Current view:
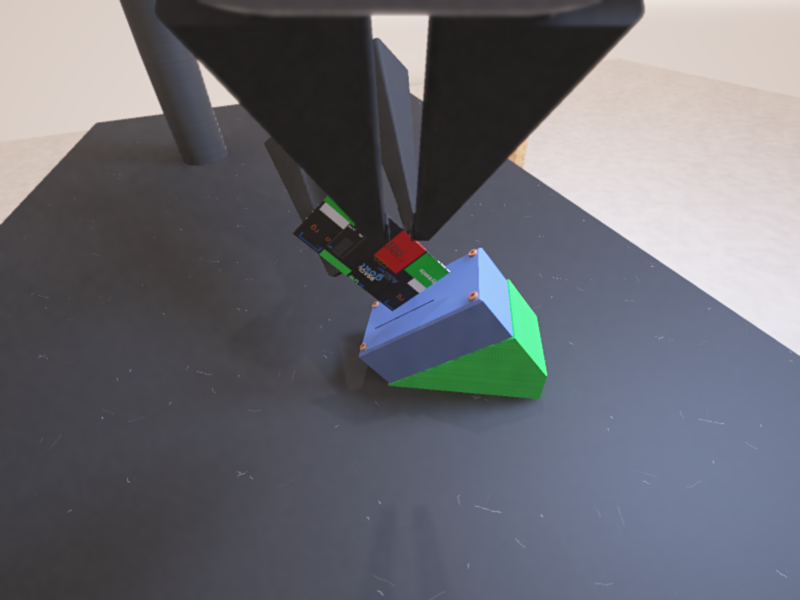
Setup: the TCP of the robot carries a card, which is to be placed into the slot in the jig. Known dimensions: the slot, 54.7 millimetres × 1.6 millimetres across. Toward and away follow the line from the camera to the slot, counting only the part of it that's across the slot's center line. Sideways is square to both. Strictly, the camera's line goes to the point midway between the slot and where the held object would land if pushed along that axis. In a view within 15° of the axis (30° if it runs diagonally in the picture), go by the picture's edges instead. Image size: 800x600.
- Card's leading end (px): (419,292)
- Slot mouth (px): (402,315)
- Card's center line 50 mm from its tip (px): (363,245)
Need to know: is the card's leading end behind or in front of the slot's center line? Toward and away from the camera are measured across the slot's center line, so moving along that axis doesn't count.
In front
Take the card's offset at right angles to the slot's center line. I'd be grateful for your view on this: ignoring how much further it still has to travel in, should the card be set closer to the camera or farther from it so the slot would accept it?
farther
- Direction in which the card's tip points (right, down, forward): [0.72, 0.58, 0.39]
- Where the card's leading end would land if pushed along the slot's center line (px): (427,301)
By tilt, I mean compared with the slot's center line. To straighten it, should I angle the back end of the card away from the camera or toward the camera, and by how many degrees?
Toward the camera, 4 degrees
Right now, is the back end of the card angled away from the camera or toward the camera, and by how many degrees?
Away from the camera, 4 degrees
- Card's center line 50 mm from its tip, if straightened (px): (370,240)
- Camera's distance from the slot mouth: 26.9 cm
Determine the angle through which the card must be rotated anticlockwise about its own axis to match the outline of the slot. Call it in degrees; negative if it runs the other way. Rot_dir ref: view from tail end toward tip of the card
0
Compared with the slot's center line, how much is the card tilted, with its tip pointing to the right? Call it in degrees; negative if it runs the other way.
6
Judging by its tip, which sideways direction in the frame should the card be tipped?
Left
